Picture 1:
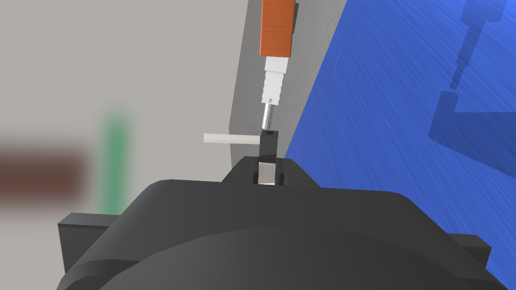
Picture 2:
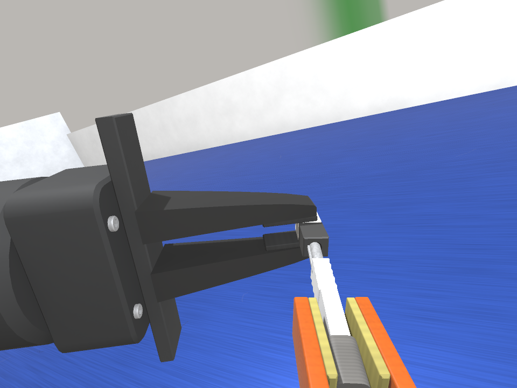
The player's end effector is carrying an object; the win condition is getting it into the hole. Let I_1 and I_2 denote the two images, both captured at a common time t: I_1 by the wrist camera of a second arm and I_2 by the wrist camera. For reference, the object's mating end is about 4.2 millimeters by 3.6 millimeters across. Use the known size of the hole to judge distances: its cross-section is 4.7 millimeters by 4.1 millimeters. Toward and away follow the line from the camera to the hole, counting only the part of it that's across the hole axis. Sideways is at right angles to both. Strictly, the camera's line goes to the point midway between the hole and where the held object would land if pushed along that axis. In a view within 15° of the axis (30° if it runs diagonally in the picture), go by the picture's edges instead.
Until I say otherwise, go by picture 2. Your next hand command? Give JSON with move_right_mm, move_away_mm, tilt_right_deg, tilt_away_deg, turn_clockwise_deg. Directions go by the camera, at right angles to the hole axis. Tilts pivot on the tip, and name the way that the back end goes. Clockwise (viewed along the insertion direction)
{"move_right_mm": 0.3, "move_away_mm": 1.9, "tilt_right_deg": 4, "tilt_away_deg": -5, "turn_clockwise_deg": -1}
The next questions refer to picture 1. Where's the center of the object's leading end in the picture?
(266, 128)
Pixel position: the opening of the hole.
(269, 132)
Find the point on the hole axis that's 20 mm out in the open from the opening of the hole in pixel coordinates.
(272, 86)
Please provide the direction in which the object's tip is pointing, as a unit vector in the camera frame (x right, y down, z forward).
[-0.14, 0.91, 0.38]
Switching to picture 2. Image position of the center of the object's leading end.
(314, 246)
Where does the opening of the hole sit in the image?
(315, 247)
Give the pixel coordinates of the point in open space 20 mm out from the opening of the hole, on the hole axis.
(329, 282)
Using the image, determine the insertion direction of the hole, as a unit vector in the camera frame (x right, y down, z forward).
[0.00, -0.32, 0.95]
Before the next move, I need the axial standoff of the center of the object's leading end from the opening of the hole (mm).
2.2 mm
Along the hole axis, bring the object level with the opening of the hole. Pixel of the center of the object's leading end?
(313, 243)
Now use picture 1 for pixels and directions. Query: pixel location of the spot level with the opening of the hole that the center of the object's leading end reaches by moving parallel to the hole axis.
(265, 133)
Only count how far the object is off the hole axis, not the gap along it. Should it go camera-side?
No.
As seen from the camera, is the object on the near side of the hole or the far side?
near
